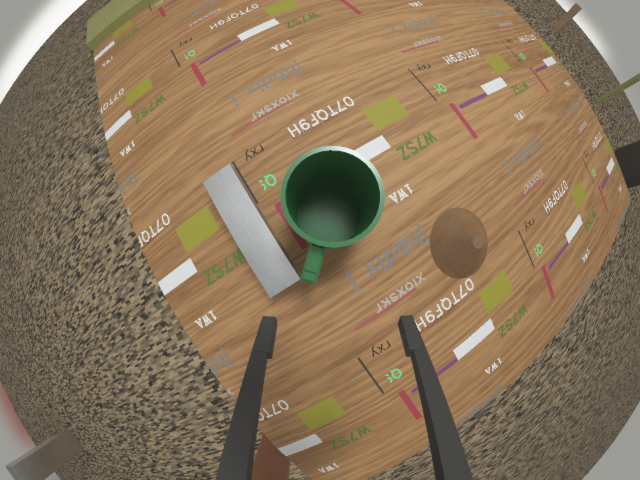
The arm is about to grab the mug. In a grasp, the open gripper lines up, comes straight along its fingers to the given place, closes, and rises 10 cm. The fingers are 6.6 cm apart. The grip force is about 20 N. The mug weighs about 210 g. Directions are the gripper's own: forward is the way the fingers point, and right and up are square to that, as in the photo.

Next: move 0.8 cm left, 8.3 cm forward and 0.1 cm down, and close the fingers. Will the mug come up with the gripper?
Yes.

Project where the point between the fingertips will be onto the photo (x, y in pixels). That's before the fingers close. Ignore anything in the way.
(322, 240)
